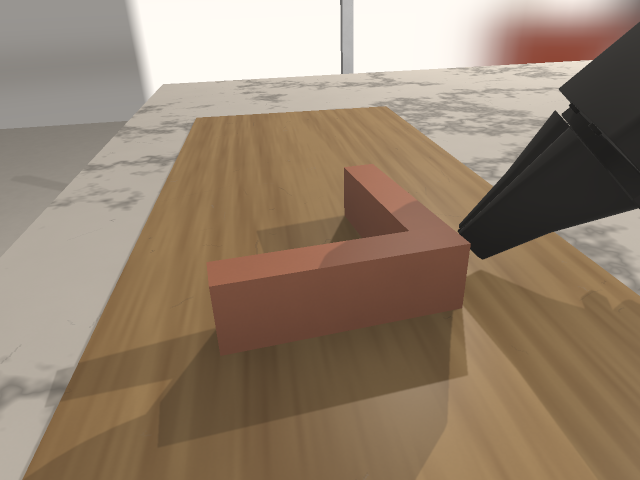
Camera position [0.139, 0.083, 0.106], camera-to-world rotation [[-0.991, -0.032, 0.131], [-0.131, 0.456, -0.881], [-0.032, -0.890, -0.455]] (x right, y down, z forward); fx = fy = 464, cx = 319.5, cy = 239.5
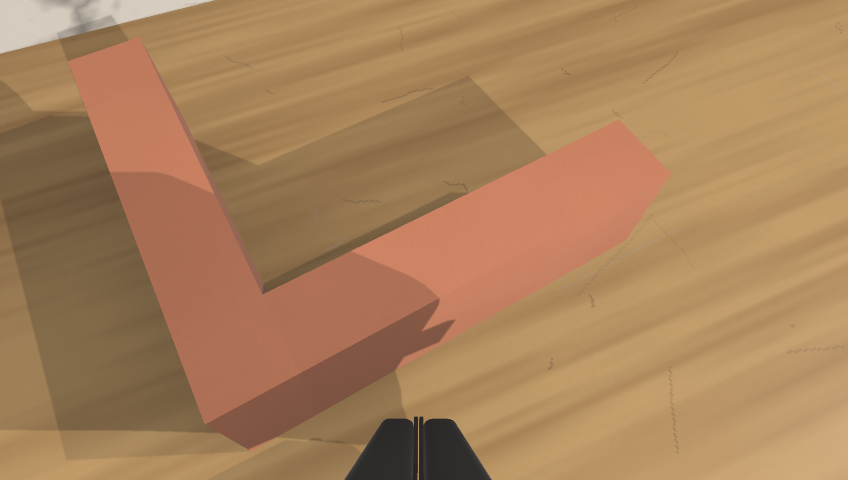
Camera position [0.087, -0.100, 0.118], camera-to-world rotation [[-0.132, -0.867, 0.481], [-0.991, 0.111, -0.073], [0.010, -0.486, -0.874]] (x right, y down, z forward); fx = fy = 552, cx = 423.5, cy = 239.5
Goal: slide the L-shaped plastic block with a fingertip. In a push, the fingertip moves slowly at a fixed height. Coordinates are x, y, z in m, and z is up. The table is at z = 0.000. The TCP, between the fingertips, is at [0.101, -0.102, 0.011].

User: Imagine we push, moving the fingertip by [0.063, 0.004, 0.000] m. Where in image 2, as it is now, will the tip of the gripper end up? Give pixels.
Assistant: [368, 174]

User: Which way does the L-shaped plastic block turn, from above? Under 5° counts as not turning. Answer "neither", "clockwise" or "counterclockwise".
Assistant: counterclockwise
